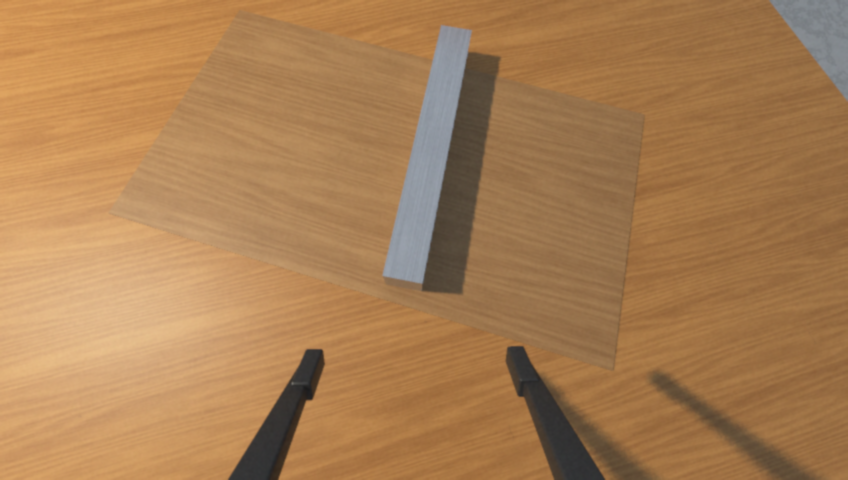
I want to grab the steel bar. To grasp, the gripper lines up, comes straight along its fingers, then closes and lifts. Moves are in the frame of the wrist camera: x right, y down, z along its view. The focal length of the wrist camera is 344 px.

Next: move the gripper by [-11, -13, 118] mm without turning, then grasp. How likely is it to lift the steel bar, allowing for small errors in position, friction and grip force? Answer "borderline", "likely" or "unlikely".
unlikely
